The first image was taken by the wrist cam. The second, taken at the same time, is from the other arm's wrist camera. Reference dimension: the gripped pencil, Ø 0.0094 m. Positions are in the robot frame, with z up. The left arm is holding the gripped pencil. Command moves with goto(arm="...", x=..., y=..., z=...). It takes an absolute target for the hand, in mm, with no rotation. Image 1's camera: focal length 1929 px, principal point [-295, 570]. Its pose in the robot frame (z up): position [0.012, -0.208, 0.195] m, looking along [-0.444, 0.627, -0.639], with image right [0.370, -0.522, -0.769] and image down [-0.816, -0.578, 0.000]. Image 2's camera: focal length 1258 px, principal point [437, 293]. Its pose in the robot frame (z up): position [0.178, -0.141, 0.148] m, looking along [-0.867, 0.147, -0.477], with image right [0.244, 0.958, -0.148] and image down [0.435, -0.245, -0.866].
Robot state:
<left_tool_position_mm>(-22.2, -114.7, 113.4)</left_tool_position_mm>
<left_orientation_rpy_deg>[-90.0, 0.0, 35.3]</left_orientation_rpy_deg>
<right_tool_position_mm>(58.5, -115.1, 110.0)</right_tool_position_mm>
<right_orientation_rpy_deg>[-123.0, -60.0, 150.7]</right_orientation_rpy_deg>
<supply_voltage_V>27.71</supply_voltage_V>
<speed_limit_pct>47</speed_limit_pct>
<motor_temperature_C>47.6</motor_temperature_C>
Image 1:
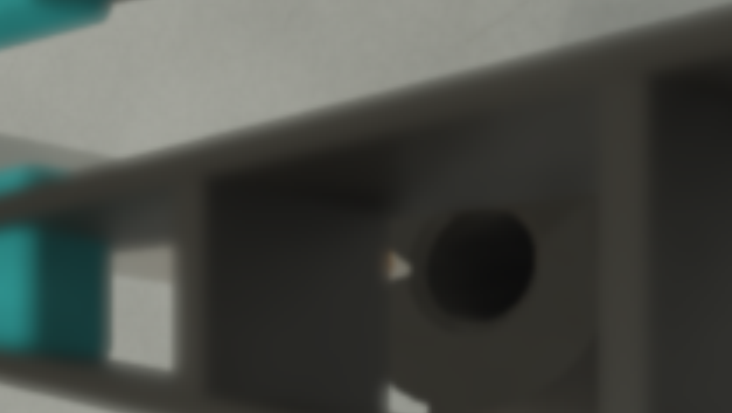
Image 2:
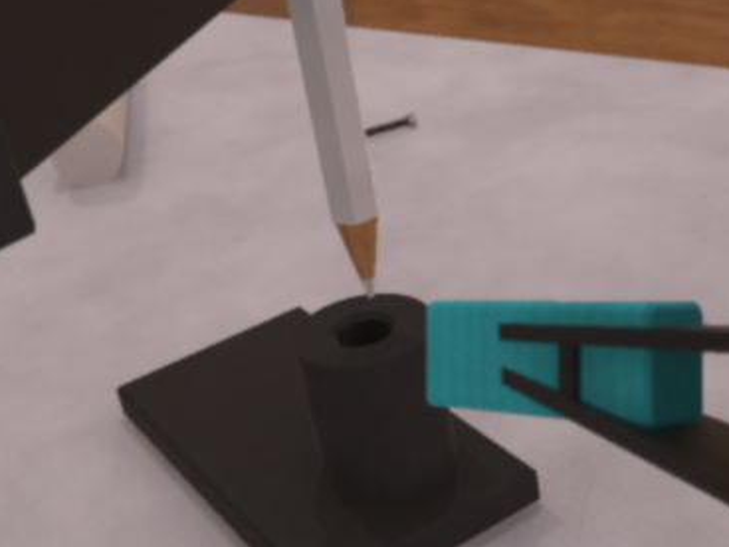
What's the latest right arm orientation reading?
[-123.0, -60.0, 150.7]

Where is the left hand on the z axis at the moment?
113.4
